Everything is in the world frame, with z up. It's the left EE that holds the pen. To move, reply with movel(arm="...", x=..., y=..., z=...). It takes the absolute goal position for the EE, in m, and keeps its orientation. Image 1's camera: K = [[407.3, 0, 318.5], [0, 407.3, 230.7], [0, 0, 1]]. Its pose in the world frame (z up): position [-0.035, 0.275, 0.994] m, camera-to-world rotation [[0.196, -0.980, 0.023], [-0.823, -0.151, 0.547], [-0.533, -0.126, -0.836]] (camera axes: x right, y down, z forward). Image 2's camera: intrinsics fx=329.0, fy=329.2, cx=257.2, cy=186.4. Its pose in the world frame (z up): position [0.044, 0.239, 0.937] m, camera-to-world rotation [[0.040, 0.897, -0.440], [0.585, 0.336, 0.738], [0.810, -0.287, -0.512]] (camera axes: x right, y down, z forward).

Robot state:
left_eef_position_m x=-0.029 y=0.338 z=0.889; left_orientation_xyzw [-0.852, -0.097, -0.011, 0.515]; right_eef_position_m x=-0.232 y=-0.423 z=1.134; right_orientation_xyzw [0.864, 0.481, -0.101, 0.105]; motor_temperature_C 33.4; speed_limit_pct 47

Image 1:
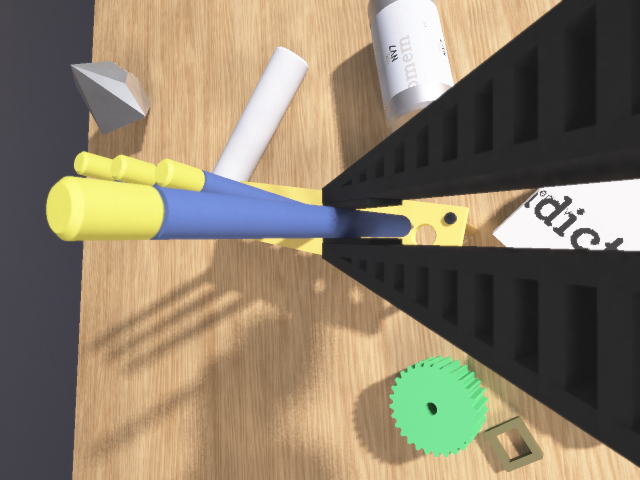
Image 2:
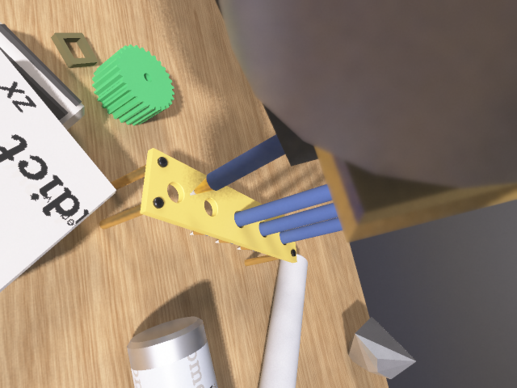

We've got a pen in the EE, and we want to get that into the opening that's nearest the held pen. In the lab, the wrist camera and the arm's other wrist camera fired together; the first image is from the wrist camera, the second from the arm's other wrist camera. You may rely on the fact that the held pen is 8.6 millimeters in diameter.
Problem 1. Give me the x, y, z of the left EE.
x=-0.029 y=0.338 z=0.889

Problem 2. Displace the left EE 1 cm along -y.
movel(arm="left", x=-0.029, y=0.328, z=0.889)

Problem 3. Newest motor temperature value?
33.4 C
